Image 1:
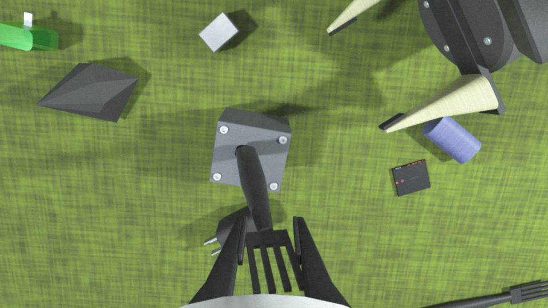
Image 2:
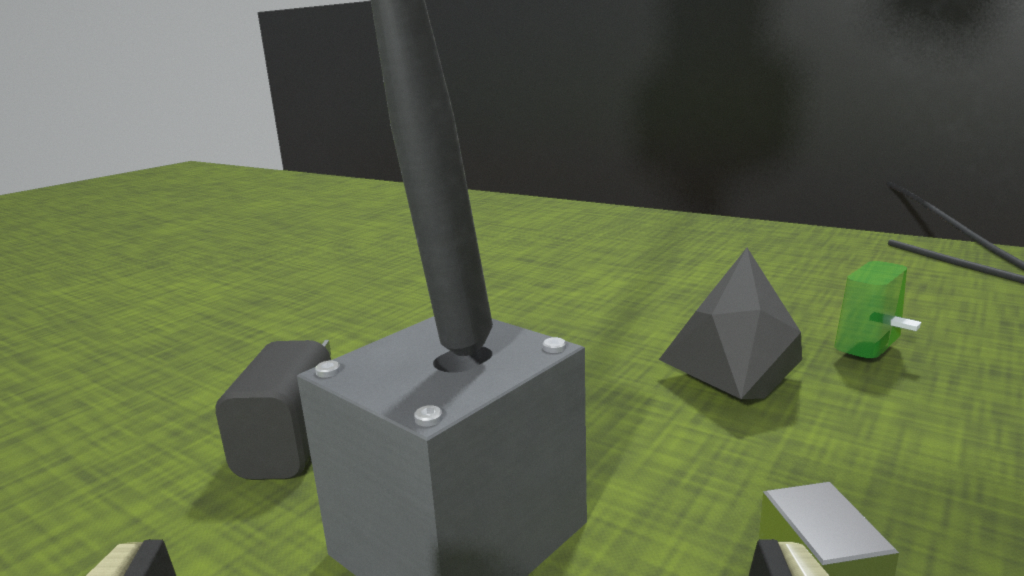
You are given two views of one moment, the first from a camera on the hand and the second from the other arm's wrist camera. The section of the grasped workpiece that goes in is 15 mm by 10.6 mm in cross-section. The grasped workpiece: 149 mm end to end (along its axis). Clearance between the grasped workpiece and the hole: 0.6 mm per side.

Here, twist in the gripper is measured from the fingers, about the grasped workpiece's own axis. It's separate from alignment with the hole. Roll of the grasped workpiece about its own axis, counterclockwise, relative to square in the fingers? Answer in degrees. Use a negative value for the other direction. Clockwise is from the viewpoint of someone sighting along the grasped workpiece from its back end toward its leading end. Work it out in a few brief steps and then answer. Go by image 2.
Across its leading end, its midline runs from [458, 344] to [480, 348]
Square in the fingers, that would run from [458, 344] to [480, 348]
So it's rolled about 0°
Answer: 0
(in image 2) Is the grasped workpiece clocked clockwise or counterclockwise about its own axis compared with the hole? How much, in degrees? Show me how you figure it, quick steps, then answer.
Across its leading end, its midline runs from [458, 344] to [480, 348]
Matched to the hole, that would run from [460, 343] to [478, 349]
So it's rolled about 10° counterclockwise
Answer: 10 degrees counterclockwise
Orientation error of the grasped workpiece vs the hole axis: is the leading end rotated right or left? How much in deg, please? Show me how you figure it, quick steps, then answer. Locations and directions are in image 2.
Leading end at [469, 346]
50 mm back along its center line: [428, 148]
If it were straight, that would be at [453, 140]
The difference has a component of 25.6 px left
At about 4.62 px/mm, that's 25.6 / 4.62 = 5.5 mm
Its back end leans asin(5.5 / 50) = 6° that way, so its leading end points right
Answer: 6 degrees right
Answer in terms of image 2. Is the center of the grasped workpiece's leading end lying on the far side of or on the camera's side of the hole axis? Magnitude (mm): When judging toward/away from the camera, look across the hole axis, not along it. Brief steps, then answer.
Image 2: leading end at [469, 346], hole at [463, 358]
Image 1: leading end at [245, 151], hole at [245, 153]
Let g be the gap along the axis, d the offset away from image 2's camera, and s the offset to the right in image 2
s ≈ 1.8 mm
In image 2 it looks 2.8 mm out along the axis: 0.9 g + 0.43 d = 2.8
In image 1 it looks -0.1 mm across the axis (right is positive): -0.64 d - 0.76 s = -0.1
Solving: g = 4.1 mm, d = -2.0 mm
Answer: 2.0 mm to the camera's side
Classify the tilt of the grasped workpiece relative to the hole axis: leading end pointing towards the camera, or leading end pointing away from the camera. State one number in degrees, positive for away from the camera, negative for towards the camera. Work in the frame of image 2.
6
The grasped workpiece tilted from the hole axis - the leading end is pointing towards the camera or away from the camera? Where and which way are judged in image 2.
Away
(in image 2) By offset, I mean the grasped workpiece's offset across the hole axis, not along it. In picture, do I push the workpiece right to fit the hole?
No
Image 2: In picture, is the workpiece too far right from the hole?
Yes
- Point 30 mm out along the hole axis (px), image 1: [242, 166]
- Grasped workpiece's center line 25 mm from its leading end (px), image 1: [248, 163]
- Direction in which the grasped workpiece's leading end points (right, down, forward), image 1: [-0.15, -0.33, 0.93]
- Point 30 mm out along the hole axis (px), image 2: [453, 243]
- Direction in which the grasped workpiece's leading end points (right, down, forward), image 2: [0.15, 0.89, 0.44]
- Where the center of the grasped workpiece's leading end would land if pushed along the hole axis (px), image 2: [470, 361]
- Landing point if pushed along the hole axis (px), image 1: [246, 149]
